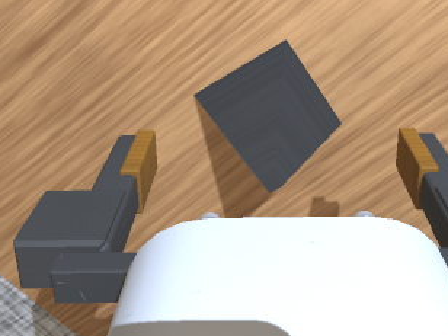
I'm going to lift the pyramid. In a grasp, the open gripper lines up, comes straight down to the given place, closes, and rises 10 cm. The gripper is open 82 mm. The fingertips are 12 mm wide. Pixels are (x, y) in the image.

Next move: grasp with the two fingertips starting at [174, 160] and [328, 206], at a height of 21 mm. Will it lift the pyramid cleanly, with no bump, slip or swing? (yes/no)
no
